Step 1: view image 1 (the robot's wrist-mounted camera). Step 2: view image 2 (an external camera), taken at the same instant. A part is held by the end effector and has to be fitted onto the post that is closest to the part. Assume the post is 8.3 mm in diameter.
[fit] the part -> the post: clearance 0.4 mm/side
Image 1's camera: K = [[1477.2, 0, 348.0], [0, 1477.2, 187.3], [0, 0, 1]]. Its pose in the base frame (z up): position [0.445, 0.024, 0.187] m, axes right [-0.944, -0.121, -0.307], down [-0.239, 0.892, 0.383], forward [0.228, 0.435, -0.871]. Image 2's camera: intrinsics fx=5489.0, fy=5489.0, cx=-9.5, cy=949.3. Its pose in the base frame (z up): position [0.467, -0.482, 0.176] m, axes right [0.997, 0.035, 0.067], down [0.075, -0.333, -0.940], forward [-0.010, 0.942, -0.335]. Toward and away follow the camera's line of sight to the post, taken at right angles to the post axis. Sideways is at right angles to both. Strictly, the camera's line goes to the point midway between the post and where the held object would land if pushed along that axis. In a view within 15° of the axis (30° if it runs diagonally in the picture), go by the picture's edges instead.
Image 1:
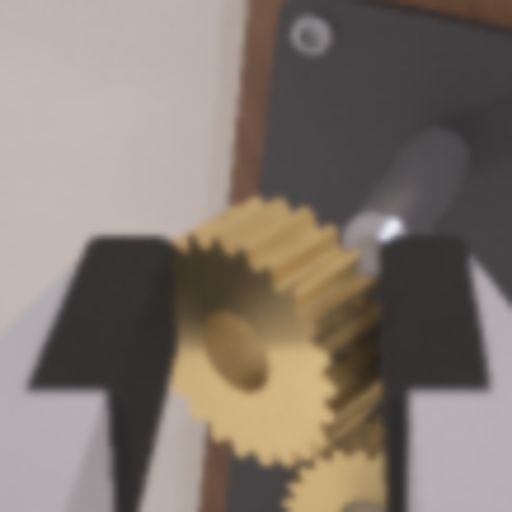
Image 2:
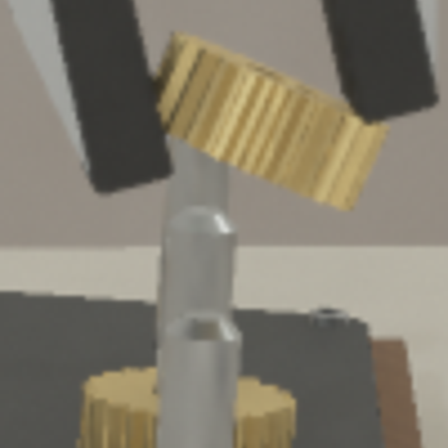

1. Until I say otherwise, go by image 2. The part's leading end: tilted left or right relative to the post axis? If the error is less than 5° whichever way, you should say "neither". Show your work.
Leading end at (245, 162)
10 mm back along its center line: (283, 76)
If it were straight, that would be at (252, 69)
The difference has a component of 31.2 px right
At about 9.37 px/mm, that's 31.2 / 9.37 = 3.3 mm
Its tail end leans asin(3.3 / 10) = 19° that way, so its leading end points left
Answer: left

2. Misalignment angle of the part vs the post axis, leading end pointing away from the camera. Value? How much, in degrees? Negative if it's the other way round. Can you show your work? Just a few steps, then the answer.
If it were straight, the part would be seen about 79° from end-on
It's seen about 86° from end-on
Its tail end leans 86 - 79 = 7° away from the camera, so its leading end points toward the camera
Answer: -7
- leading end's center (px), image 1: (297, 311)
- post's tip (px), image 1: (372, 254)
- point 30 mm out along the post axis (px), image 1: (280, 386)
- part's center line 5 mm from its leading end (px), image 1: (265, 332)
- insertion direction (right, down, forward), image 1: [0.31, -0.38, 0.87]
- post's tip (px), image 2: (205, 315)
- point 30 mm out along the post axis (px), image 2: (227, 40)
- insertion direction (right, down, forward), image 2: [-0.07, 0.94, 0.33]
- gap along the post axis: 17.2 mm
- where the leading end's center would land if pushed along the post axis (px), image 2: (231, 319)
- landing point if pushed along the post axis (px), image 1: (348, 241)

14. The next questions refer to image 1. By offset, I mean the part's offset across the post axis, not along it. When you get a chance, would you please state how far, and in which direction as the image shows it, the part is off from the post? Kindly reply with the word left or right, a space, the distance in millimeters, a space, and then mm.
left 3.0 mm

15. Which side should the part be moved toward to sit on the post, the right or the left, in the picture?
right
